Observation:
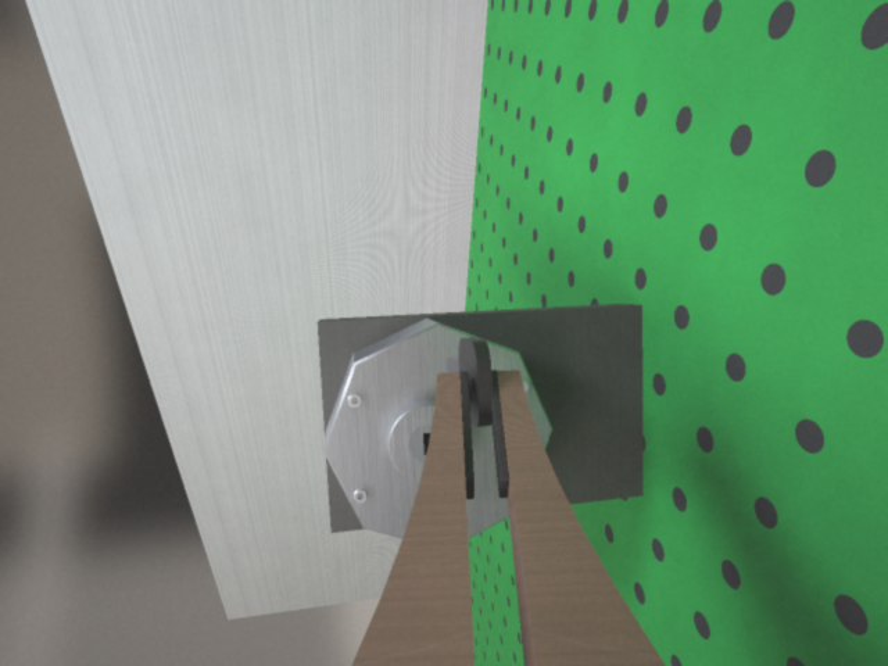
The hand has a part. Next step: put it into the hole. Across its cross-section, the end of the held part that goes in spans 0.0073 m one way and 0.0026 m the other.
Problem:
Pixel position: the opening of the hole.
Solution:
(427, 443)
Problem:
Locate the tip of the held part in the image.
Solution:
(450, 366)
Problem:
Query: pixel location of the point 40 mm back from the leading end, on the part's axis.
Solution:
(478, 383)
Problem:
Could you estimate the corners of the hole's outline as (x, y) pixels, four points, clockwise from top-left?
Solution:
(423, 433), (431, 432), (432, 454), (424, 455)
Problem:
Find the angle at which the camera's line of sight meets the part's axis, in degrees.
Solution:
12°
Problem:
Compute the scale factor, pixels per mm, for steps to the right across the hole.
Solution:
2.9
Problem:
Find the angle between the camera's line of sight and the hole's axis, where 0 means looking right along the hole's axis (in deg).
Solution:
19°
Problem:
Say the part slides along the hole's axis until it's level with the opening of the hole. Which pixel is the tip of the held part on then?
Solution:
(448, 364)
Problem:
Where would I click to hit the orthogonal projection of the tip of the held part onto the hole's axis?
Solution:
(429, 447)
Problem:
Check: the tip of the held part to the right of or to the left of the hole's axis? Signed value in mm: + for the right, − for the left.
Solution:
+7
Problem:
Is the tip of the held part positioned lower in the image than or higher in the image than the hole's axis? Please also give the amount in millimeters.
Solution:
higher, 27 mm
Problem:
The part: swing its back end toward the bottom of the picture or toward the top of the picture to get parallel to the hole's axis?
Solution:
down
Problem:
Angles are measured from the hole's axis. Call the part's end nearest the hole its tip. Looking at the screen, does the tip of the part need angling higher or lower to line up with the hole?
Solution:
Higher
